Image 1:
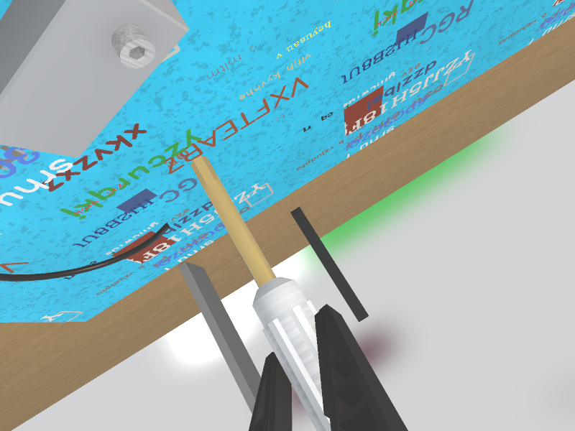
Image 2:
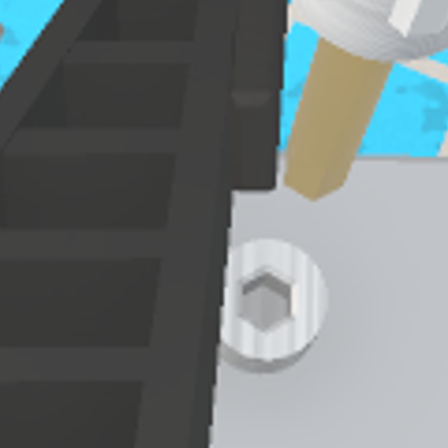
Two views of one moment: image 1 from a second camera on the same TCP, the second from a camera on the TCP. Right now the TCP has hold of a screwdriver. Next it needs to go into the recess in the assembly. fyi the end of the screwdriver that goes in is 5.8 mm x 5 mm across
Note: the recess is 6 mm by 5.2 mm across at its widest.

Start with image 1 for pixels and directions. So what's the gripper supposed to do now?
It's lined up and straight, so push it straight in.
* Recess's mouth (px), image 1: [137, 54]
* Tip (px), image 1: [198, 160]
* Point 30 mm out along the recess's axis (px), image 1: [173, 116]
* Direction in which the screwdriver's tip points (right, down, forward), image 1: [-0.50, -0.81, 0.30]
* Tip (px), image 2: [313, 170]
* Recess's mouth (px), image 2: [267, 298]
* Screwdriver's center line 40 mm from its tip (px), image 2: [372, 6]
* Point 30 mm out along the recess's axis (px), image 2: [293, 226]
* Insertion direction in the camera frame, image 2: [-0.14, 0.43, 0.89]
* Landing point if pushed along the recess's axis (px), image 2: [267, 298]
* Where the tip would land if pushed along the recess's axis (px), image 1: [138, 54]
